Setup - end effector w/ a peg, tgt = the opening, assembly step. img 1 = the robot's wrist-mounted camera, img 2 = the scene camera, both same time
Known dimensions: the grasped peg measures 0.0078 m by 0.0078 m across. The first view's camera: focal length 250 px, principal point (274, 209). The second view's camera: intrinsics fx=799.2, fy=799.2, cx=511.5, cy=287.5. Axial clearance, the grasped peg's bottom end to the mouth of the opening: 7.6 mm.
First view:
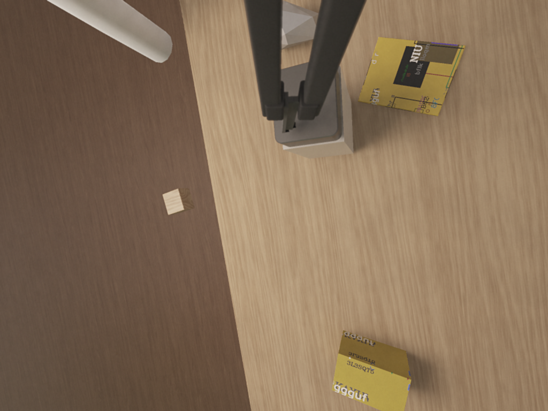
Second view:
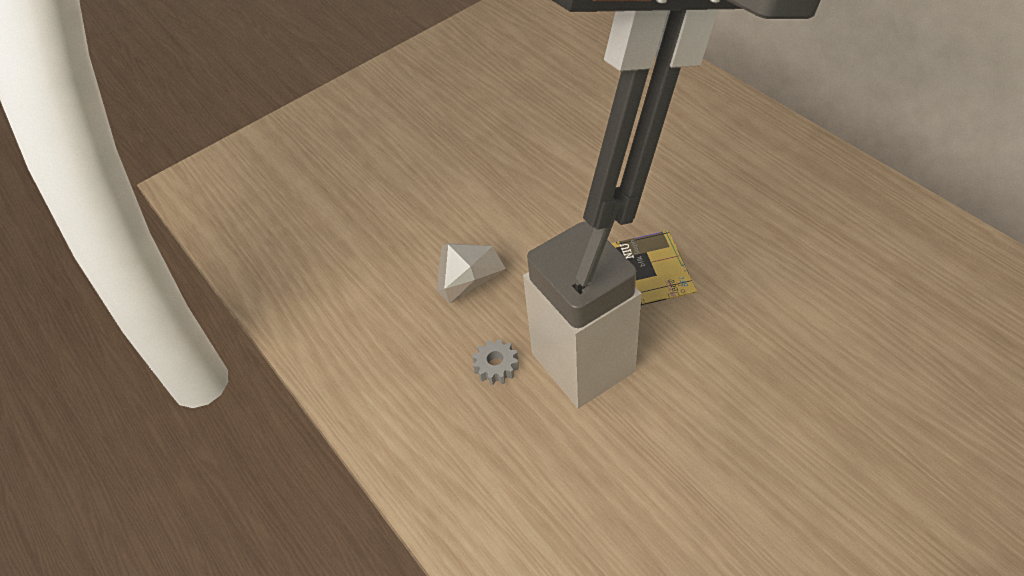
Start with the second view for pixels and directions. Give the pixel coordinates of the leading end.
(584, 281)
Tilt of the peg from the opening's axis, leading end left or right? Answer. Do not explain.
Left
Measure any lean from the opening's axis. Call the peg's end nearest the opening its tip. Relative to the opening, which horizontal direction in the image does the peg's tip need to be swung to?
Right
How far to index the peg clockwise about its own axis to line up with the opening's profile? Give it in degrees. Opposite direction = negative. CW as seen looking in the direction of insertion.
-4
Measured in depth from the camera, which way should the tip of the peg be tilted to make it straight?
Away from the camera
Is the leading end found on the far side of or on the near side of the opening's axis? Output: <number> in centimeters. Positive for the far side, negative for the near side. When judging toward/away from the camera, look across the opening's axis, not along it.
-0.2
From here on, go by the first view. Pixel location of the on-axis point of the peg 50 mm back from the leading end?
(290, 105)
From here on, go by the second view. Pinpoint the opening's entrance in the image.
(581, 286)
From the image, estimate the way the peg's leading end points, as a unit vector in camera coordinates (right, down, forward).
[-0.22, 0.73, 0.64]
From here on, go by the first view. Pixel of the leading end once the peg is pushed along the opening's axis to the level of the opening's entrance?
(290, 129)
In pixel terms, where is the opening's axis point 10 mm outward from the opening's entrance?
(286, 122)
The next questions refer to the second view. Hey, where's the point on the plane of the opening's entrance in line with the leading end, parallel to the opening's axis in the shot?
(584, 289)
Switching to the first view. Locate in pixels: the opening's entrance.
(290, 125)
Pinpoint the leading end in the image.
(287, 127)
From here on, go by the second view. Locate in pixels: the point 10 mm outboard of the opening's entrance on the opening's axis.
(581, 276)
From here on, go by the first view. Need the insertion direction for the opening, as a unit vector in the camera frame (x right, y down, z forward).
[0.37, -0.10, 0.92]
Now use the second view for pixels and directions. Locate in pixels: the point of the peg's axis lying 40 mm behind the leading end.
(603, 229)
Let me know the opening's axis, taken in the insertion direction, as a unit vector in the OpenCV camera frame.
[0.08, 0.61, 0.79]
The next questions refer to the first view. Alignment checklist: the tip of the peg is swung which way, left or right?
left
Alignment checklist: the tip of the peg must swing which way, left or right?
right
